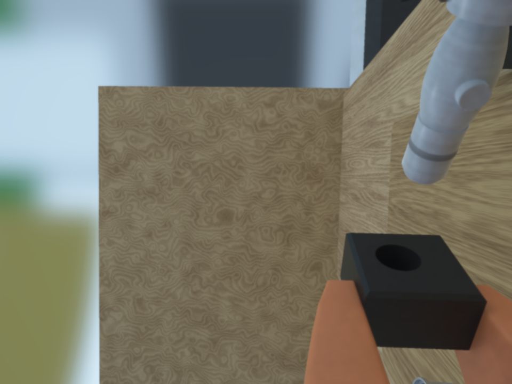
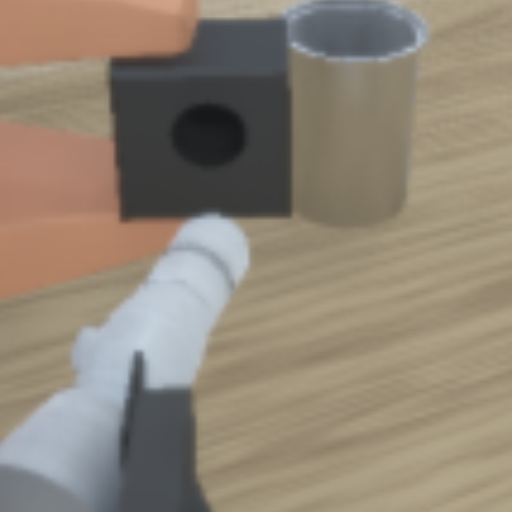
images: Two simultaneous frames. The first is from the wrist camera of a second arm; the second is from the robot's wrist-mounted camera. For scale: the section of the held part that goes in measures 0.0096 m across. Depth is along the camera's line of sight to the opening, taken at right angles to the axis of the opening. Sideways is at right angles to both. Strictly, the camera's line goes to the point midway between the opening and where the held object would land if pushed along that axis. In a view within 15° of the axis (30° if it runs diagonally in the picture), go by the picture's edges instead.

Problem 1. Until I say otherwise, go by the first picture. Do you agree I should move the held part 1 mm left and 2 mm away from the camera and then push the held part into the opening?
Not yet. That move goes the wrong way. Tilt the held part's back end 7° left and 19° away from the camera, pivoting on its leading end. Shift the held part 1 mm left and 2 mm towards the camera. Then push it straight in.
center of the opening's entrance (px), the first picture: (397, 257)
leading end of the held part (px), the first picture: (421, 172)
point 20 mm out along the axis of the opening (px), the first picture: (413, 184)
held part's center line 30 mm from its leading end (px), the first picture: (473, 43)
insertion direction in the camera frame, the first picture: [-0.01, 0.89, 0.45]
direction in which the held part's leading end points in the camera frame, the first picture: [0.03, 0.69, 0.72]
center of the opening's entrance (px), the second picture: (209, 135)
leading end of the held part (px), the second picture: (218, 241)
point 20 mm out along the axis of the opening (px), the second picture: (205, 218)
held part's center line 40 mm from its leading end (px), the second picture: (75, 467)
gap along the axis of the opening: 22 mm
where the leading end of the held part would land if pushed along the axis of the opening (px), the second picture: (220, 147)
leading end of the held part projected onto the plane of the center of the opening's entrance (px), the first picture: (403, 253)
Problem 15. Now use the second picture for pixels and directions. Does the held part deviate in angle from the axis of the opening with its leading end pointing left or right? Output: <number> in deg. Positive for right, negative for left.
20
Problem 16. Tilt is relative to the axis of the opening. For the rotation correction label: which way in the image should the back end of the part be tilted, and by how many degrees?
Right, 20°
